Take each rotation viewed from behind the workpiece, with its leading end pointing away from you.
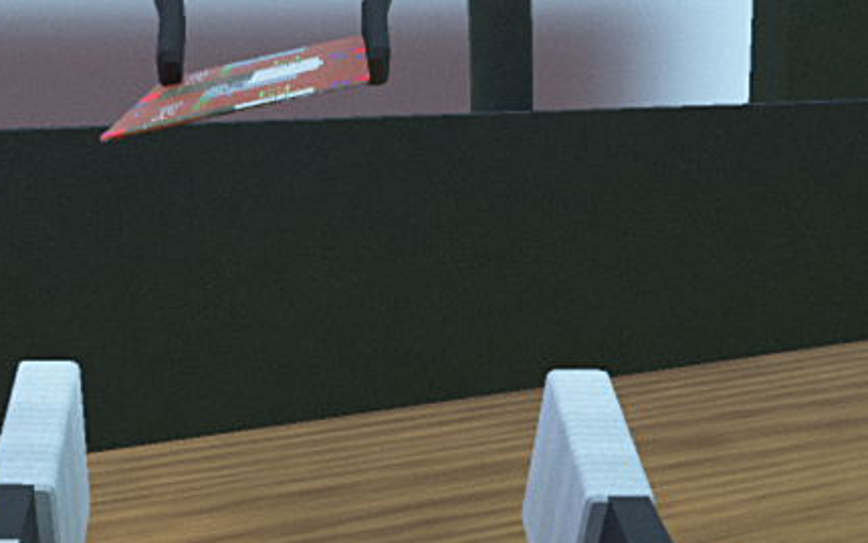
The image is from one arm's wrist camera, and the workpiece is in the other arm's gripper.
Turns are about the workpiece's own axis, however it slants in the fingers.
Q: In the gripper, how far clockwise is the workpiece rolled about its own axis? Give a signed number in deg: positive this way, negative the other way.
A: +12
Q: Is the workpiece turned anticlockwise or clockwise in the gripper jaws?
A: Clockwise
